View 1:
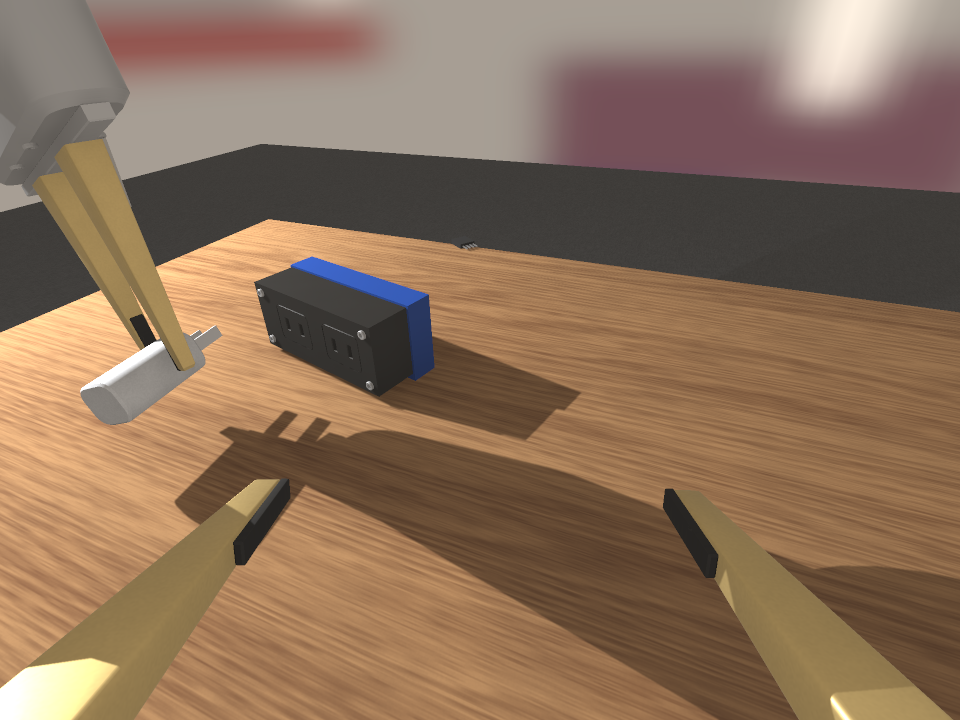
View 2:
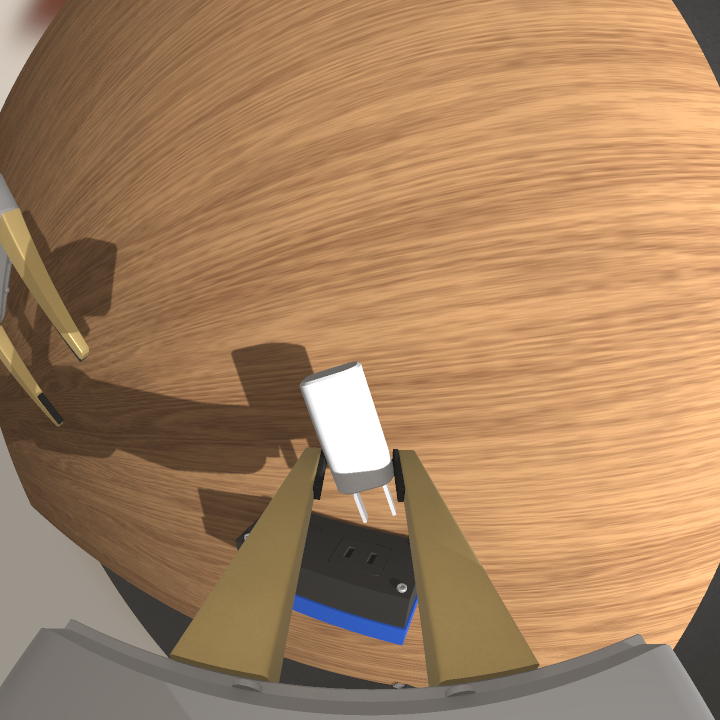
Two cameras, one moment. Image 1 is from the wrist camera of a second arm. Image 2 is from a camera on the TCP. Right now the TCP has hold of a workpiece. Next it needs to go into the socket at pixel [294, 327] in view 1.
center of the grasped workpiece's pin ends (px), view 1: (210,332)
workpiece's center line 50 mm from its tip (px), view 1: (134,385)
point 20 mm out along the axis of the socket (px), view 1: (264,341)
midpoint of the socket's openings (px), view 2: (360,555)
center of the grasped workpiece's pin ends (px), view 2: (380,515)
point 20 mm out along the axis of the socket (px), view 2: (361,528)
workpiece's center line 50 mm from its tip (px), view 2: (342,410)
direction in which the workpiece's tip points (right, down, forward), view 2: [0.30, 0.95, 0.12]
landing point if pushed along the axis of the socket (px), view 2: (375,577)
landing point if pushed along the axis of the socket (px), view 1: (277,303)
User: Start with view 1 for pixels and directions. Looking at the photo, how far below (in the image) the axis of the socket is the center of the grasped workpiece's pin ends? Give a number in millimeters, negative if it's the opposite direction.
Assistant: -17
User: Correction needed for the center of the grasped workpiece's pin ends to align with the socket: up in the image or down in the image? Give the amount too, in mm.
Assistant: down, 17 mm
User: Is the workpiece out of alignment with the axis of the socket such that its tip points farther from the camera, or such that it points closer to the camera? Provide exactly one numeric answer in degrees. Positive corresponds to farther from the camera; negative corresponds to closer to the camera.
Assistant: 18
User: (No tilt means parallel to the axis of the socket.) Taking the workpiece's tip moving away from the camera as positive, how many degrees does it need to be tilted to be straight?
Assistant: -18°
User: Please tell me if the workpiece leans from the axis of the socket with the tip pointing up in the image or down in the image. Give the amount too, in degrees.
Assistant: up, 10°
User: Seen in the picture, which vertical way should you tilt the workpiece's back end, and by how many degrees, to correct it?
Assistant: Up, 10°
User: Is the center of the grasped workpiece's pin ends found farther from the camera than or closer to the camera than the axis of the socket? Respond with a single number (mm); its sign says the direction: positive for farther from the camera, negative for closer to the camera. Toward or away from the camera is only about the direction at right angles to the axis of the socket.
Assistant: 5
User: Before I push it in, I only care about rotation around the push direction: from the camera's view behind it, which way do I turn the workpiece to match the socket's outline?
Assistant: Clockwise
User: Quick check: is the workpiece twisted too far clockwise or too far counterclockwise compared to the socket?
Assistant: counterclockwise
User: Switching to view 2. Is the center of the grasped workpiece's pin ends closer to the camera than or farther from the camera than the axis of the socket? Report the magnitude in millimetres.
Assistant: closer, 15 mm
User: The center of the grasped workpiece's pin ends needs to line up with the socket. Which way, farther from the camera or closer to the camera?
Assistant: farther
